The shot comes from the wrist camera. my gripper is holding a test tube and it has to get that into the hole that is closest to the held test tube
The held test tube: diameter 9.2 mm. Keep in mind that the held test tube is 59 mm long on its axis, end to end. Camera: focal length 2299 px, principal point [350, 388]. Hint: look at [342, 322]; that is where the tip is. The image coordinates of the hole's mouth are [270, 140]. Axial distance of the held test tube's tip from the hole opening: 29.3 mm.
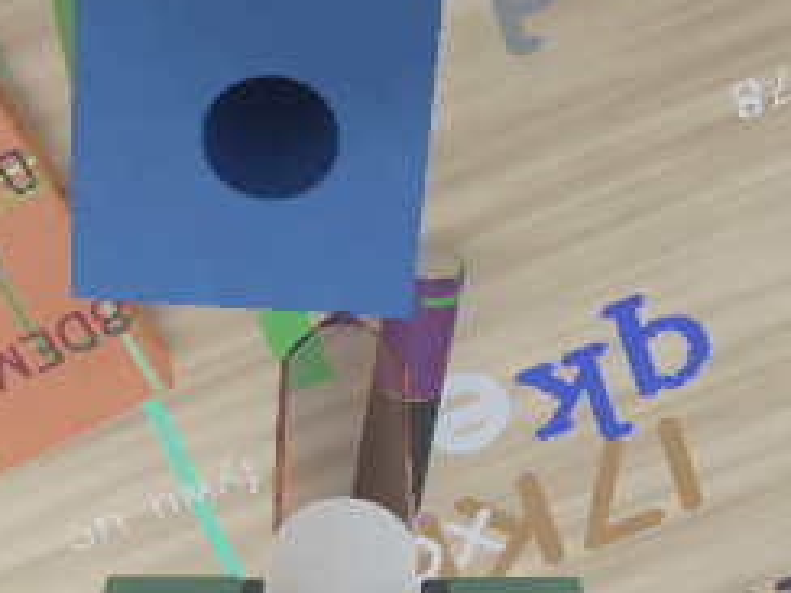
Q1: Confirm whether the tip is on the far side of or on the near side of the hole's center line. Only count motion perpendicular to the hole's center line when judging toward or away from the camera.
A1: far side

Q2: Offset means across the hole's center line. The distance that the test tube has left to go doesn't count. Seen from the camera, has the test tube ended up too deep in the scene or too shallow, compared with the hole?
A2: Too deep
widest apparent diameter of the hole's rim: 137 px
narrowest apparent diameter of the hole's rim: 123 px
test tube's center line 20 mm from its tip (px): [342, 472]
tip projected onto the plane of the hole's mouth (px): [342, 150]
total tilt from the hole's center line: 0 deg
